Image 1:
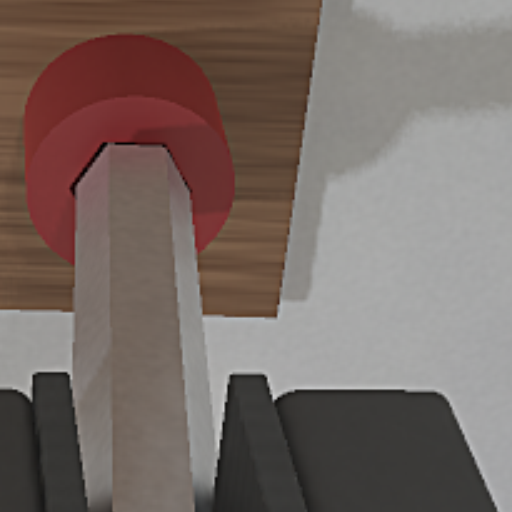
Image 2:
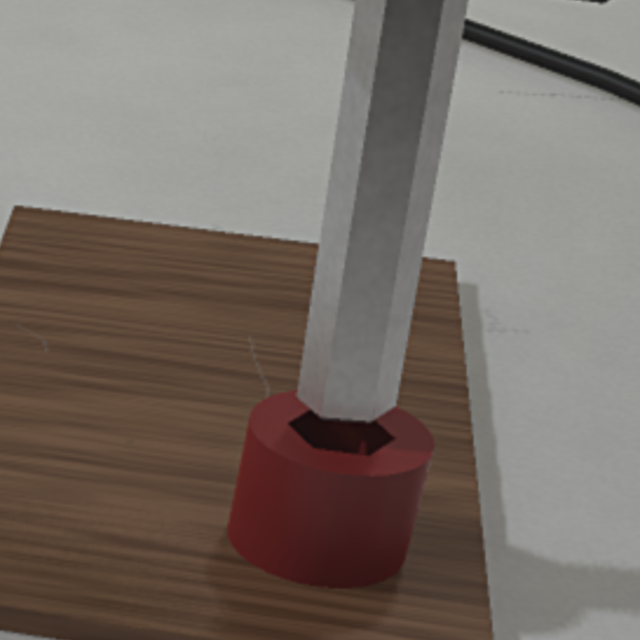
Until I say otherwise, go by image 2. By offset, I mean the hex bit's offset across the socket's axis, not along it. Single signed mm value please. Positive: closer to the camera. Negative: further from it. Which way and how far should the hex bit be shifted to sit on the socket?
1.2
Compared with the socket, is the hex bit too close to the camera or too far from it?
Too far
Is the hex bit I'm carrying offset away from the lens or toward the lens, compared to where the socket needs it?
It's offset away from the lens.
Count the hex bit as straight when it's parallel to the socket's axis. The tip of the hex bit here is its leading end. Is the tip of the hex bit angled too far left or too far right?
Too far right
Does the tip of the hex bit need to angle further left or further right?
Further left
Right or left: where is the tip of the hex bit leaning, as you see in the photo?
right
